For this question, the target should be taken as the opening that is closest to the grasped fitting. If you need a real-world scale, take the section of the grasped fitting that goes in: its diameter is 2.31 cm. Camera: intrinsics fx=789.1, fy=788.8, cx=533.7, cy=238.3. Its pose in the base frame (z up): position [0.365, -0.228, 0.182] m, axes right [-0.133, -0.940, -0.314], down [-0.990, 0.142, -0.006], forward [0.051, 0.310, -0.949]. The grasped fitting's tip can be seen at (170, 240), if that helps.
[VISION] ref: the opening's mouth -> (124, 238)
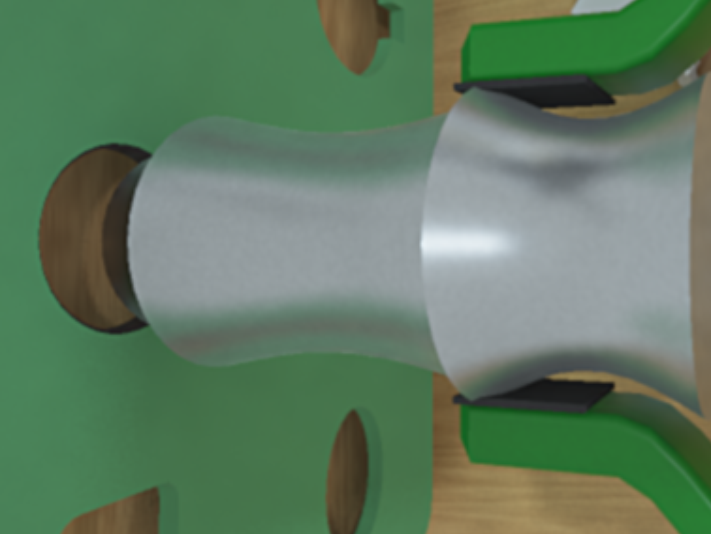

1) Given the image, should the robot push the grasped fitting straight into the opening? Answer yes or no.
No. Shift the grasped fitting 0.49 cm towards the camera. Then slide it straight in.
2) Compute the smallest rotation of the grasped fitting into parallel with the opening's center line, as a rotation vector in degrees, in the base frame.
[1, 0, 0]
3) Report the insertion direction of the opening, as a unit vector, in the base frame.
[0.14, 0.99, 0.00]
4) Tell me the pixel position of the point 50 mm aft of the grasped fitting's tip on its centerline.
(524, 244)
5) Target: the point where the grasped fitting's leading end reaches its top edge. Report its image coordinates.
(171, 158)
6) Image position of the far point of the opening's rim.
(191, 238)
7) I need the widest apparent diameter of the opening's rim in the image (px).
183 px
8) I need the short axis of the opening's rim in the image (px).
147 px
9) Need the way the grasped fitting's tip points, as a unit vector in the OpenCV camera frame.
[-0.94, -0.01, 0.33]
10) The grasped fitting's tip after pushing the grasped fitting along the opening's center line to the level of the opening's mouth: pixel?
(154, 240)
